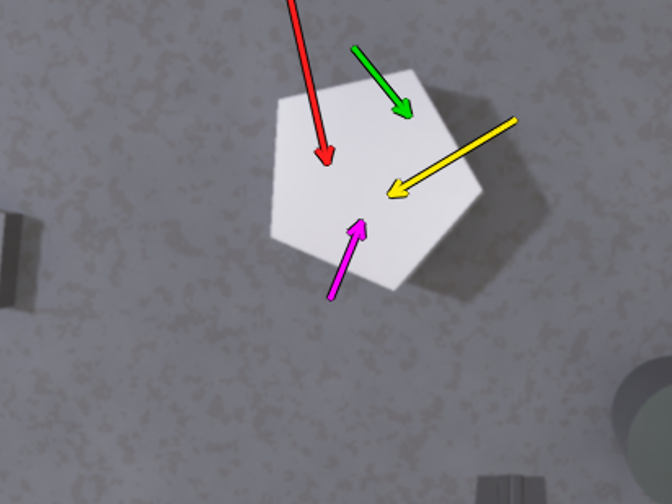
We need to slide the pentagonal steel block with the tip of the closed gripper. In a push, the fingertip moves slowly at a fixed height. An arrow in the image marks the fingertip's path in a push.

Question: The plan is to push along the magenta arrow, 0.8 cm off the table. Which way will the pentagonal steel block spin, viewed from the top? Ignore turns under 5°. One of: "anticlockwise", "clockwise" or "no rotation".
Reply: no rotation
